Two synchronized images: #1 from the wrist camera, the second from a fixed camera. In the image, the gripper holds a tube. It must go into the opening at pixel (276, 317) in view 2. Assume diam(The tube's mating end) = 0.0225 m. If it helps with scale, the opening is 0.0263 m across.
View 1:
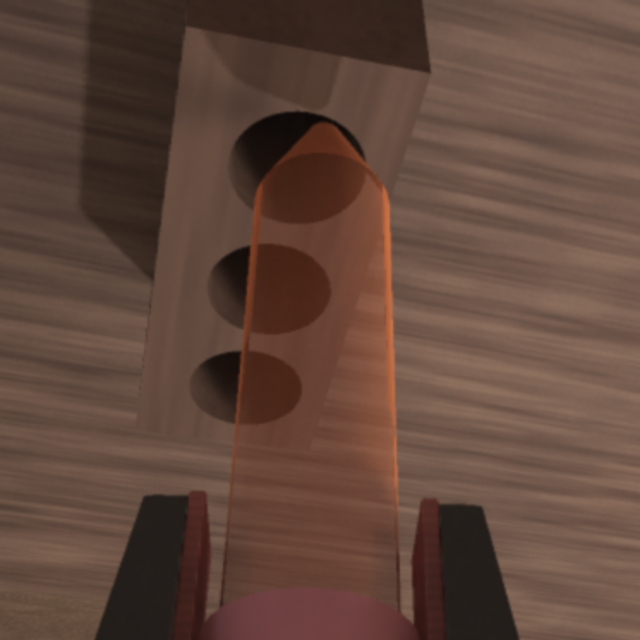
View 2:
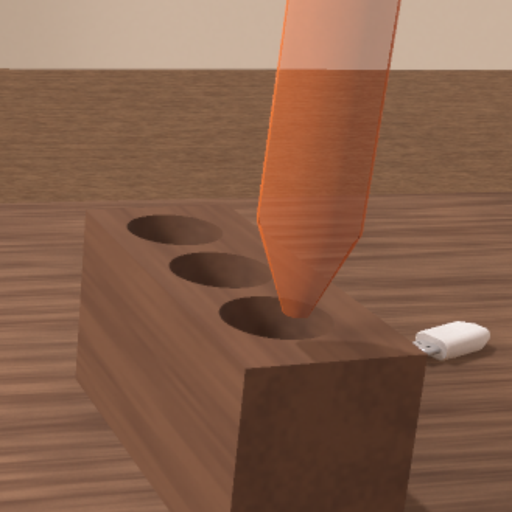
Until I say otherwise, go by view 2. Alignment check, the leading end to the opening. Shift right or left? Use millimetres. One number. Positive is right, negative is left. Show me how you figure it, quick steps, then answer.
Leading end at [295, 313], opening at [276, 317]
Gap along the axis ≈ 6.3 mm
Pushed straight in, it lands at [292, 340]
Its miss has a component of 18.9 px right
Scale that way ≈ 4.53 px/mm
Offset = 18.9 / 4.53 = 4.2 mm
Answer: -4.2
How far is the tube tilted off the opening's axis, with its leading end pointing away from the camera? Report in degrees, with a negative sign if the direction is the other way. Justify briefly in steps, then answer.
Leading end at [295, 313]
50 mm back along its center line: [329, 89]
If it were straight, that would be at [321, 89]
The difference has a component of 0.4 px away from the camera
At about 0.96 px/mm, that's 0.4 / 0.96 = 0.4 mm
Its rear end leans asin(0.4 / 50) = 0° that way
Answer: 0
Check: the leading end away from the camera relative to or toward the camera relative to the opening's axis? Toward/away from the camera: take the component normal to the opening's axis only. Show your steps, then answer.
View 2: leading end at [295, 313], opening at [276, 317]
View 1: leading end at [324, 136], opening at [297, 170]
Let g be the gap along the axis, d the offset away from view 2's camera, and s the offset to the right in view 2
s ≈ 4.2 mm
In view 2 it looks 1.3 mm out along the axis: 0.93 g + 0.36 d = 1.3
In view 1 it looks 4.7 mm across the axis (right is positive): -0.63 d - 0.78 s = 4.7
Solving: g = 6.3 mm, d = -12.7 mm
Answer: Toward
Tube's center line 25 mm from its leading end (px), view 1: [321, 227]
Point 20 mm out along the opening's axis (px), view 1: [297, 240]
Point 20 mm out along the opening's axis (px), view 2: [285, 234]
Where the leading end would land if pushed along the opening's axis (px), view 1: [323, 114]
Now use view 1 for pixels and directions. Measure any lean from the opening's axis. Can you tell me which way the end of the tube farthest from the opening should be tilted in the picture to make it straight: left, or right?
Right
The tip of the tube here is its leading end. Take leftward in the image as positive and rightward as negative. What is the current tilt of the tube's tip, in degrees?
-2°
